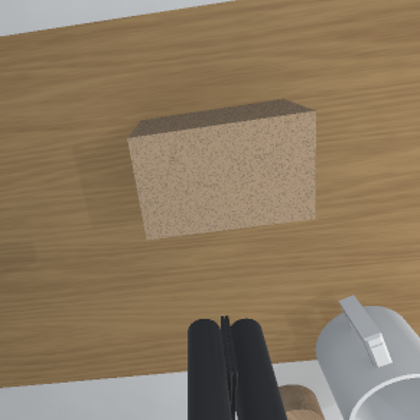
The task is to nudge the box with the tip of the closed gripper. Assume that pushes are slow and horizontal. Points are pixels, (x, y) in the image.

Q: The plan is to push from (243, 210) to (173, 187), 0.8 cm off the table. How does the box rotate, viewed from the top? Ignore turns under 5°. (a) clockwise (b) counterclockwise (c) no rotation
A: a
